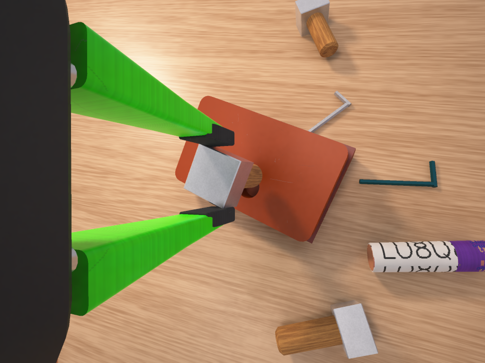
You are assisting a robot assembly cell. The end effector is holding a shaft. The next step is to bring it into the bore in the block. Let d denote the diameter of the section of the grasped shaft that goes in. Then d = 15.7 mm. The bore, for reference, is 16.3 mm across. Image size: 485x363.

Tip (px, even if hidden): [252, 175]
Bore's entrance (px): [248, 186]
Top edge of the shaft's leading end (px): [252, 166]
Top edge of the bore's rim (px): [248, 175]
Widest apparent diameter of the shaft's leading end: 18 px
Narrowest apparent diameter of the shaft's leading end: 16 px
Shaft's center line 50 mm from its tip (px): [214, 175]
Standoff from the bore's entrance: 10.2 mm
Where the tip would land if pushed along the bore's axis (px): [257, 175]
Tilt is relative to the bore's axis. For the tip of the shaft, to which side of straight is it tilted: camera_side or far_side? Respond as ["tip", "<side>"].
["tip", "camera_side"]
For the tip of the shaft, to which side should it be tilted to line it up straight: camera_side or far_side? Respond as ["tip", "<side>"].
["tip", "far_side"]
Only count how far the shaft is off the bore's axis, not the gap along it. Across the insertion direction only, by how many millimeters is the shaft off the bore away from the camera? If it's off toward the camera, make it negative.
-6.7 mm
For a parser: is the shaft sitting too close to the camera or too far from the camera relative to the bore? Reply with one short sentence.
It is too close to the camera.
